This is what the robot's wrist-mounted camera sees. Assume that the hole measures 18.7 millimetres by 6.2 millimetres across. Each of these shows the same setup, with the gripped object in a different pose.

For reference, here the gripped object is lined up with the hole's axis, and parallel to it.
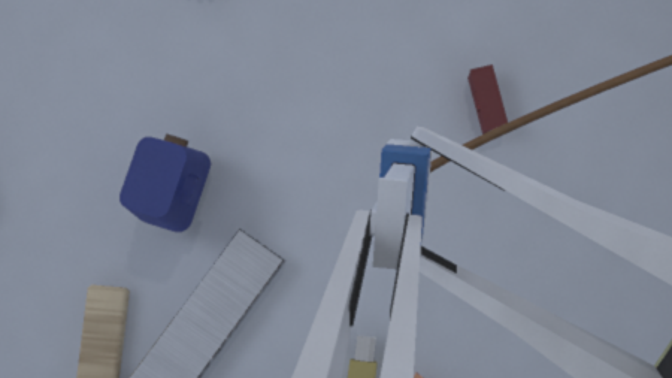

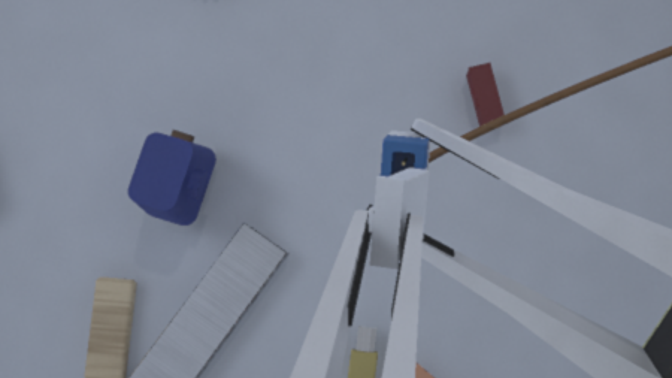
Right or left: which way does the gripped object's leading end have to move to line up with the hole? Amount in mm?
Left, 4.8 mm
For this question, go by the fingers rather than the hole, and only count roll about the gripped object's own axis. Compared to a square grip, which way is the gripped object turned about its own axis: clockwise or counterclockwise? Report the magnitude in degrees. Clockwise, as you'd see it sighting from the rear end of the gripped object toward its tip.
Clockwise, 0.2 deg
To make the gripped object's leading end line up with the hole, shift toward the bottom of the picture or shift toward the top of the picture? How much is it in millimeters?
Up, 2.1 mm
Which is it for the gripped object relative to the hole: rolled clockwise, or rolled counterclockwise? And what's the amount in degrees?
0.0 deg
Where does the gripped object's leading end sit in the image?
(415, 204)
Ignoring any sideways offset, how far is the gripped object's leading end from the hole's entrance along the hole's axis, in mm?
Hard to tell when looking along the axis: probably 0 to 20 mm. A look from the side would settle it.

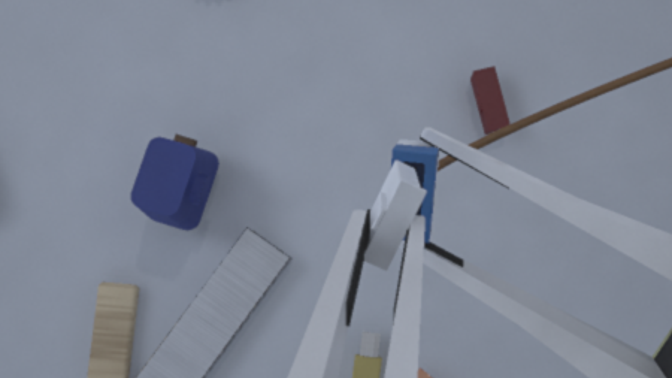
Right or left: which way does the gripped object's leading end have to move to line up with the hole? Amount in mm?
Right, 4.5 mm
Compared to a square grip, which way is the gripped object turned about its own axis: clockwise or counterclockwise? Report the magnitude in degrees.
Clockwise, 21.7 deg
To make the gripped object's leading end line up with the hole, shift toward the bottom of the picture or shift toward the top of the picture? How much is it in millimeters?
Down, 2.2 mm
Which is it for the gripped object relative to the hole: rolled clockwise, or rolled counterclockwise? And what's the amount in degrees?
Clockwise, 21.5 deg
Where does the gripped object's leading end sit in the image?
(389, 196)
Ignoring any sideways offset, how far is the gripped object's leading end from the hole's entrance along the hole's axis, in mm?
Hard to tell when looking along the axis: probably 0 to 17 mm. A look from the side would settle it.

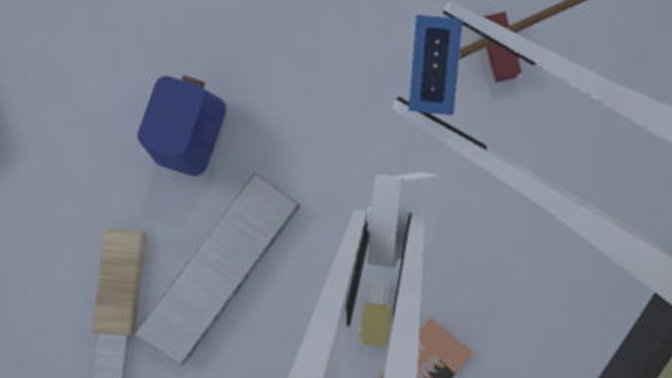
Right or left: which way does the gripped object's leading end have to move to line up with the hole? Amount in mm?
Right, 1.7 mm
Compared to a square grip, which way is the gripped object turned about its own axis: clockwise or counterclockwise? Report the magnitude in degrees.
Clockwise, 0.5 deg
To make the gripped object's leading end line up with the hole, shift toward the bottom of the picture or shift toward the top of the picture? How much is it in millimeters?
Up, 34.9 mm
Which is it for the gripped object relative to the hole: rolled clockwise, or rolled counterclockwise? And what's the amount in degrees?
Counterclockwise, 0.1 deg
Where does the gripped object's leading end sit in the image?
(426, 209)
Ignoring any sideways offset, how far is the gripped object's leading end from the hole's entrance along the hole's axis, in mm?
Hard to tell when looking along the axis: probably 0 to 20 mm. A look from the side would settle it.

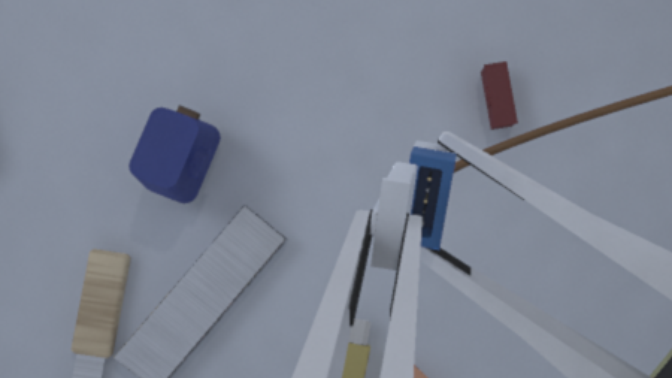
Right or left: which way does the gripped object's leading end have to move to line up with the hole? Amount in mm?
Right, 5.6 mm
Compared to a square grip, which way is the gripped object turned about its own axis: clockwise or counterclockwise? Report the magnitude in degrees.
Clockwise, 3.6 deg
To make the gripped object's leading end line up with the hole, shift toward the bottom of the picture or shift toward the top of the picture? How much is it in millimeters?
Down, 2.4 mm
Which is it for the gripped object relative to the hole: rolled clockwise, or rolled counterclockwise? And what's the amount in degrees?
Counterclockwise, 1.0 deg
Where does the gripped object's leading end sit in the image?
(401, 198)
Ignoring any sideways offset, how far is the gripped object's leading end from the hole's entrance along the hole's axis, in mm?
Hard to tell when looking along the axis: probably 0 to 13 mm. A look from the side would settle it.
